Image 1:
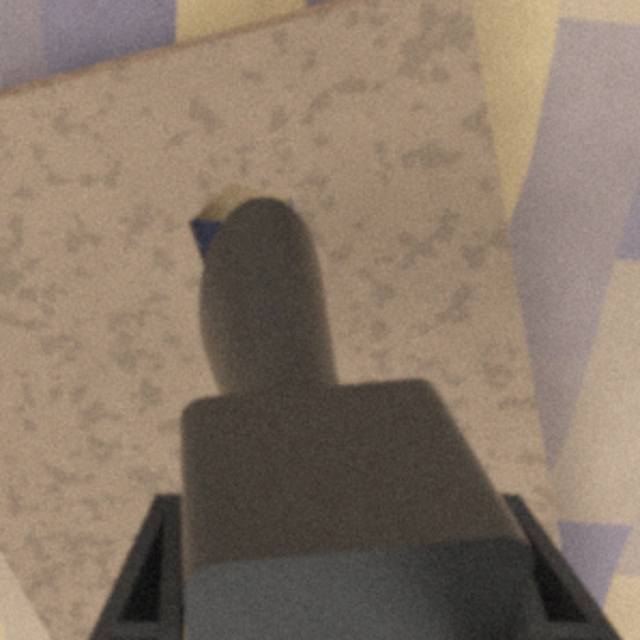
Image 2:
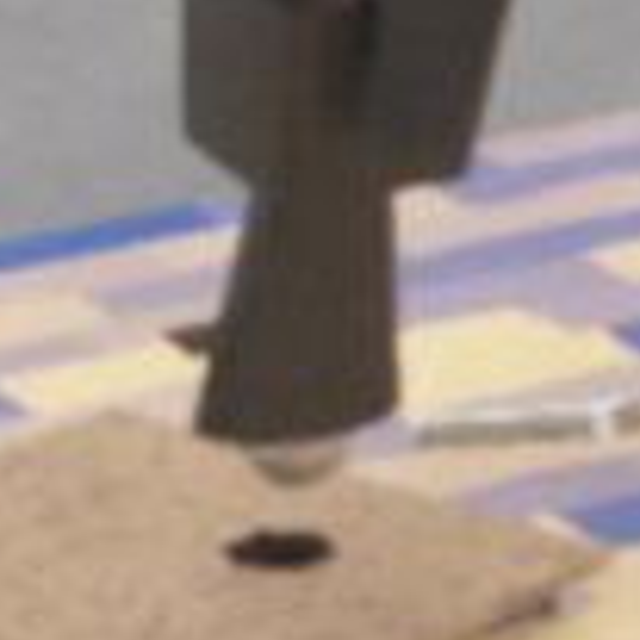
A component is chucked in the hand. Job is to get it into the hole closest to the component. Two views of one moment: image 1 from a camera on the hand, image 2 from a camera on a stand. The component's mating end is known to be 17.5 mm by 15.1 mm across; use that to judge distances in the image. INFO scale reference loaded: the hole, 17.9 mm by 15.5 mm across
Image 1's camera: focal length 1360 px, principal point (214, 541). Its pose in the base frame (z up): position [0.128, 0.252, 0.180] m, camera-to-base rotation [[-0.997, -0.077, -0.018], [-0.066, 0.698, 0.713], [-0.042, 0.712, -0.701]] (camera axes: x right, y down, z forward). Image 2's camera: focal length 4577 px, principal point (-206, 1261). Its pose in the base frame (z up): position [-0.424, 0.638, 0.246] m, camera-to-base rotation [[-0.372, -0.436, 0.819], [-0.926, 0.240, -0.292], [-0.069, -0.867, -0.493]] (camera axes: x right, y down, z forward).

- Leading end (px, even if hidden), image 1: (251, 270)
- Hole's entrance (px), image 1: (248, 236)
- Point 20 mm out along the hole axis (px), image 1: (244, 318)
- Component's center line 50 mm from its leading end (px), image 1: (311, 509)
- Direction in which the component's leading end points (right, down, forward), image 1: [-0.11, -0.68, 0.72]
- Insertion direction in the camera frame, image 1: [0.04, -0.71, 0.70]
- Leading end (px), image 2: (290, 475)
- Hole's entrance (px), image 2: (279, 550)
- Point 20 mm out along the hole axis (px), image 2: (276, 414)
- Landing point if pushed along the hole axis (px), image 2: (291, 549)
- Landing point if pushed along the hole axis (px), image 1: (253, 227)
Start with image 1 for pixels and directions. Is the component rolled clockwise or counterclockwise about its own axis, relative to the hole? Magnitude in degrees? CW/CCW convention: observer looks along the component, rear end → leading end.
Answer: Clockwise, 15.2°
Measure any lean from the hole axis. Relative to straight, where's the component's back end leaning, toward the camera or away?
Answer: It's leaning toward the camera.
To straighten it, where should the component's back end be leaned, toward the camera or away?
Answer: It should be leaned away from the camera.
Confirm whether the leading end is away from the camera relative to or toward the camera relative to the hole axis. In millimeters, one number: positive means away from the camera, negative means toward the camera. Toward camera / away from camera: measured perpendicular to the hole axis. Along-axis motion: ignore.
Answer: -1.6
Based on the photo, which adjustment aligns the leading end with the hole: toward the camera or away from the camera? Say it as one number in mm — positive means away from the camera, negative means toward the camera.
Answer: 1.6
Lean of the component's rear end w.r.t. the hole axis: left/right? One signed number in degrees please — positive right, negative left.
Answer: 8.9
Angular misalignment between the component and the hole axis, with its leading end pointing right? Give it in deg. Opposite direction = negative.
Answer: -8.9
